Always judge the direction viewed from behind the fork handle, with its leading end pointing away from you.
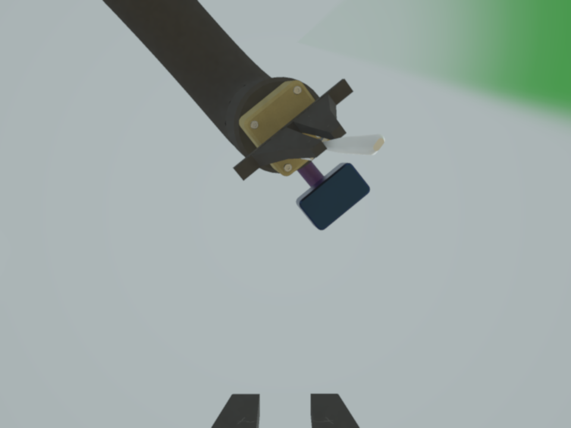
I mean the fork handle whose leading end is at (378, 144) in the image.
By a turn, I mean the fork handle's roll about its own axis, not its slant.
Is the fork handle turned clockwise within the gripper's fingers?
Yes
